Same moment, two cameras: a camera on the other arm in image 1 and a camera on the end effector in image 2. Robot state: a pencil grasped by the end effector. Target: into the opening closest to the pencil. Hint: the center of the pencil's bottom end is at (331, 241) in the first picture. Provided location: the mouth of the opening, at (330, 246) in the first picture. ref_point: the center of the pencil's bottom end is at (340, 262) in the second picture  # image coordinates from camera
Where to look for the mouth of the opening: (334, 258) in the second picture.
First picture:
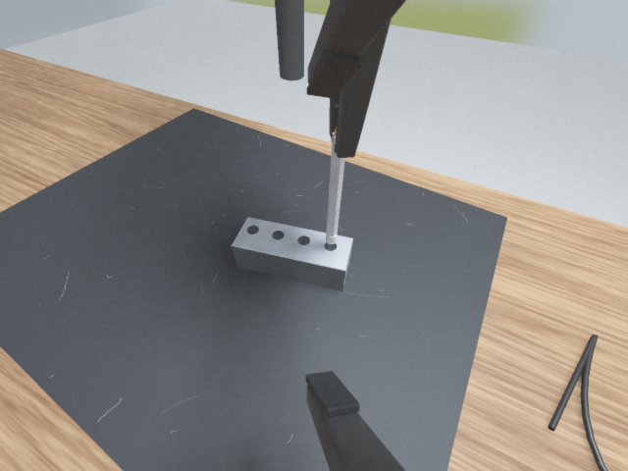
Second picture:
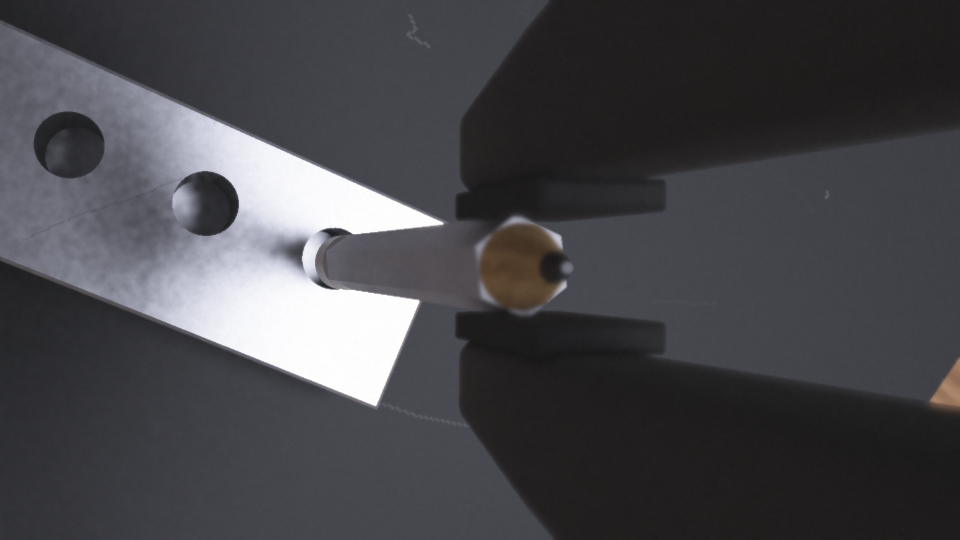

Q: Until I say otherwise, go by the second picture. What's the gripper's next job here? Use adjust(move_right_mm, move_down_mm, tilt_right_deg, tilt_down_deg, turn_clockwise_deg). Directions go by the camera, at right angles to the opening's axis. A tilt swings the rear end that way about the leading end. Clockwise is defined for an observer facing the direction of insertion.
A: adjust(0.0, -0.7, 0, 0, 0)
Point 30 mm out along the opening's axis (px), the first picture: (332, 221)
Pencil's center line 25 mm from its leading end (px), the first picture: (332, 219)
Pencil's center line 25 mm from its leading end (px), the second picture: (368, 263)
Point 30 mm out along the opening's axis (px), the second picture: (366, 257)
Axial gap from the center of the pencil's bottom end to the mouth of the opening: 7.1 mm
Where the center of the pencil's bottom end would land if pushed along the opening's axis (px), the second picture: (333, 262)
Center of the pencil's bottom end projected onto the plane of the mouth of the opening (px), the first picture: (330, 246)
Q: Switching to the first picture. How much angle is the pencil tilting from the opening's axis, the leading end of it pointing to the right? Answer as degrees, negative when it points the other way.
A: 0.0
